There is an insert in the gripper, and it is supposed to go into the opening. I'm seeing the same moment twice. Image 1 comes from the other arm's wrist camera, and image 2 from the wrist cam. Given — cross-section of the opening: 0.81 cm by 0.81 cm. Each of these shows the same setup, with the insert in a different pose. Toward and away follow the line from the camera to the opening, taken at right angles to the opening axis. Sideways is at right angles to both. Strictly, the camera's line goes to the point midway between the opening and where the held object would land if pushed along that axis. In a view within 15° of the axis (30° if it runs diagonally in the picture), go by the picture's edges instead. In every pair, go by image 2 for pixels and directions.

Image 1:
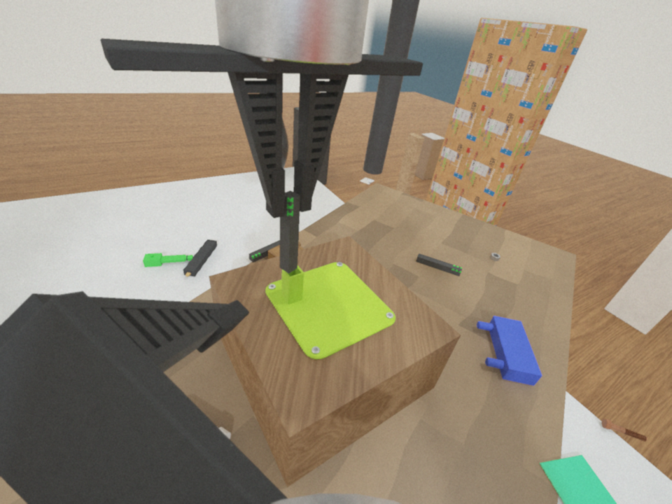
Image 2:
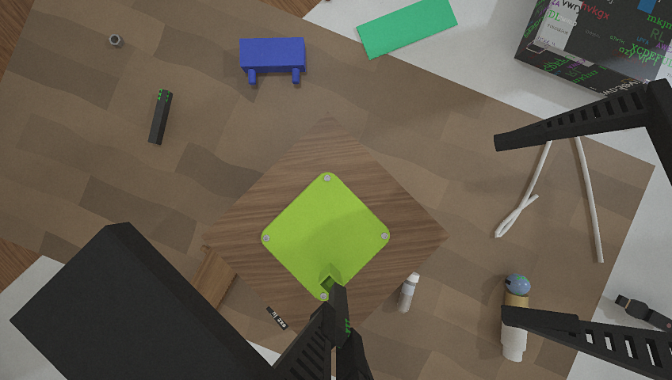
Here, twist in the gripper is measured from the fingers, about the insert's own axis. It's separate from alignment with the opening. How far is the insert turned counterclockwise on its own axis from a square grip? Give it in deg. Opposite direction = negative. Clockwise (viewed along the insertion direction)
18.7
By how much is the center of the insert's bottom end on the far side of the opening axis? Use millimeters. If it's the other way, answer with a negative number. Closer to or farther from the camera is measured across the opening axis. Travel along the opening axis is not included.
1.2
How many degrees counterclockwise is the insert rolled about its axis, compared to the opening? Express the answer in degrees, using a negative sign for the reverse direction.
18.7
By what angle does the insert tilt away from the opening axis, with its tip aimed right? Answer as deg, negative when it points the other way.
0.0
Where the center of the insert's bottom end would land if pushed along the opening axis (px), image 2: (337, 286)

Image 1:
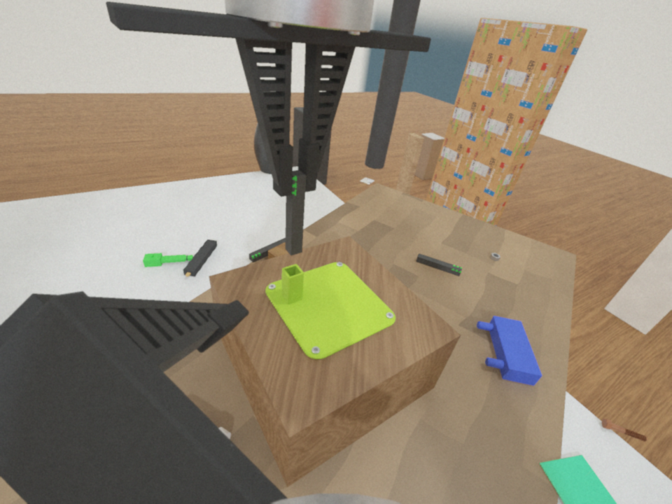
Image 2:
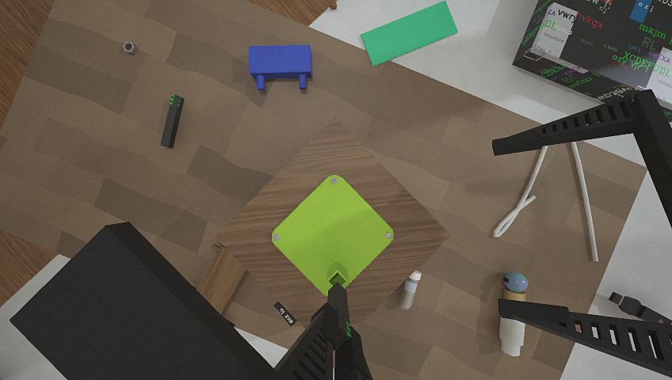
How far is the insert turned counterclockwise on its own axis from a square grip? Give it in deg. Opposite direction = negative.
0.0
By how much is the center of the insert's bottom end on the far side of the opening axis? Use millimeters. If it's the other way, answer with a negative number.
0.0
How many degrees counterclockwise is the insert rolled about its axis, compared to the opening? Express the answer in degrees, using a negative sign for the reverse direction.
0.0
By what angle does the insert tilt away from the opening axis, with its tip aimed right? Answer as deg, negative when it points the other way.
0.0
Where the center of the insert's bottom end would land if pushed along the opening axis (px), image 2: (337, 281)

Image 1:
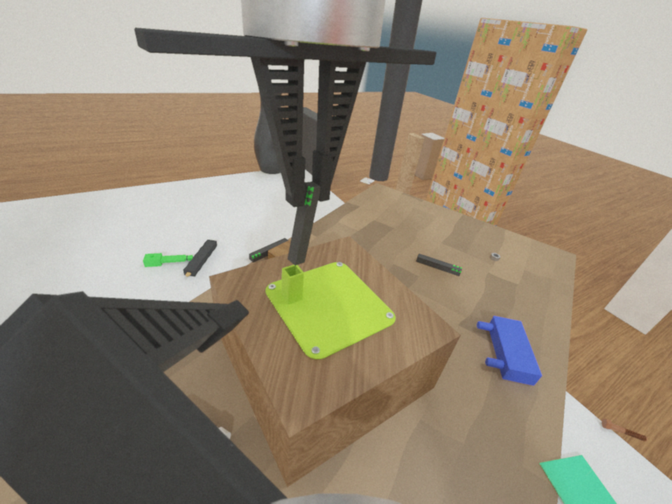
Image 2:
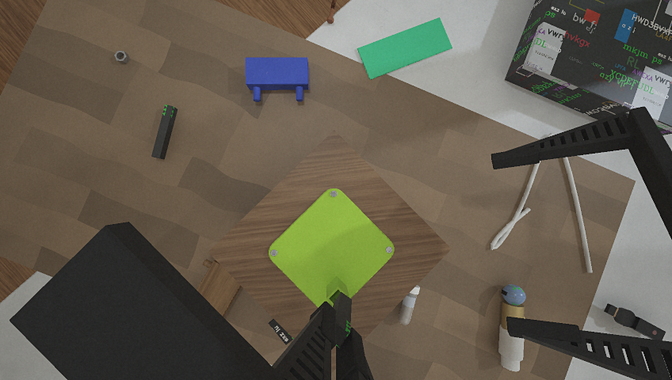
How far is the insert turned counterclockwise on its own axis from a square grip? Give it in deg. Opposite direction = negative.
11.2
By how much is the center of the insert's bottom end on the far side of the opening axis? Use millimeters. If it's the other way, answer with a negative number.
-2.0
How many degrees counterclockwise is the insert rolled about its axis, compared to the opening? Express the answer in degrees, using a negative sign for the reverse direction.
11.2
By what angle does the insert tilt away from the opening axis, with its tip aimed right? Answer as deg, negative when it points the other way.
5.3
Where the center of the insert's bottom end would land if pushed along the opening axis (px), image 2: (341, 294)

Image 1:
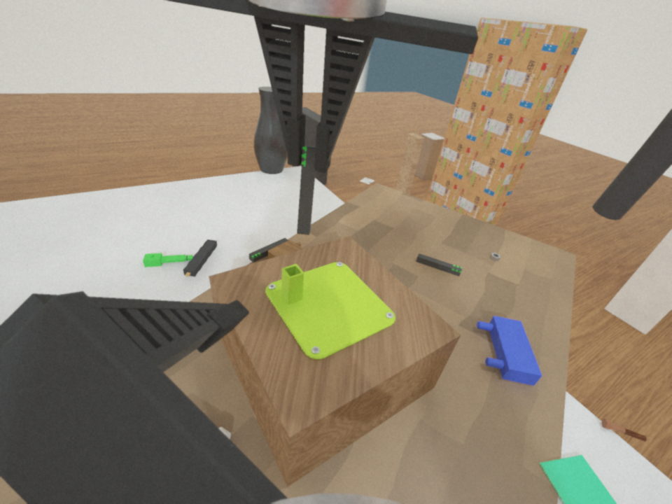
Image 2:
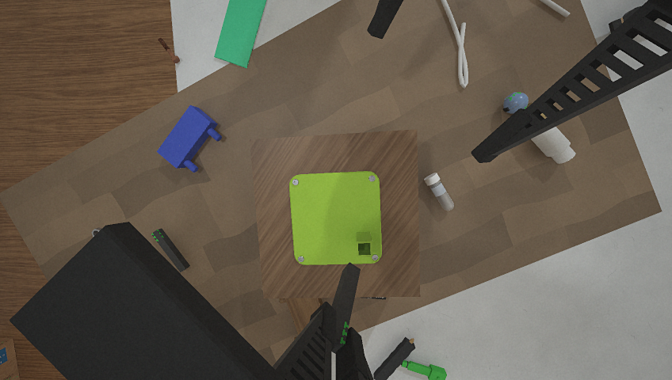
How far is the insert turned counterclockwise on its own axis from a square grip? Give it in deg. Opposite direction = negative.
11.2
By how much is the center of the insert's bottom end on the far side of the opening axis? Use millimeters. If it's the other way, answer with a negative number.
3.4
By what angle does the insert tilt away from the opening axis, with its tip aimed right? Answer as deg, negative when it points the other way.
8.5
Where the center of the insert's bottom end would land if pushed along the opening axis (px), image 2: (352, 254)

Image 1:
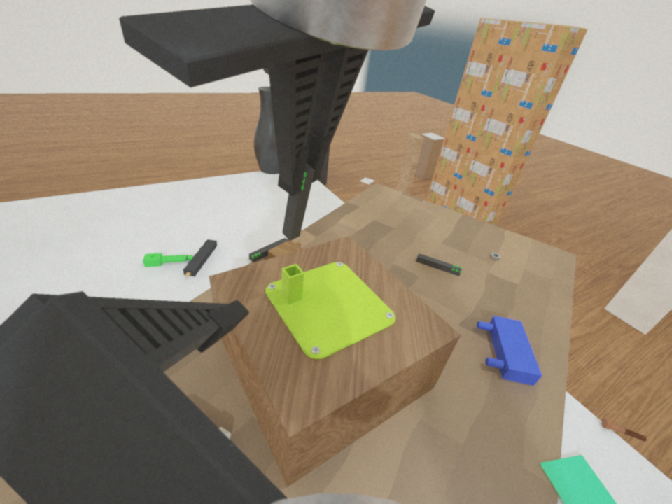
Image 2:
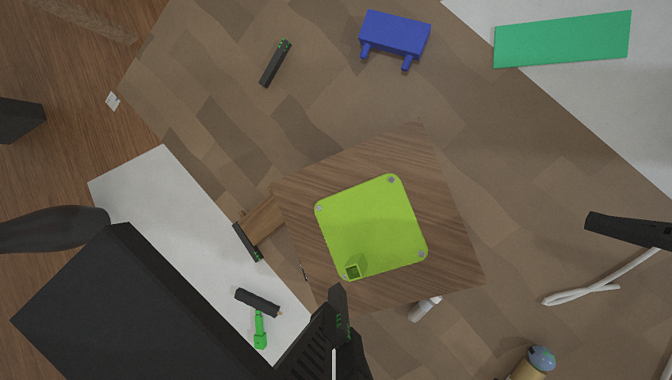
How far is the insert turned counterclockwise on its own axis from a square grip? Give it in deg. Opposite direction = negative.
-11.7
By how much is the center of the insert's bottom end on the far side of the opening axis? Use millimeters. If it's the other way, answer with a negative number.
3.3
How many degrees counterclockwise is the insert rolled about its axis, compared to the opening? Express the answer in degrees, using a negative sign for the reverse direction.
11.1
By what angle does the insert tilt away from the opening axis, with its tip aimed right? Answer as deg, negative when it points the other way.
-11.3
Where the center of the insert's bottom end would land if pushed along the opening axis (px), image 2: (346, 274)
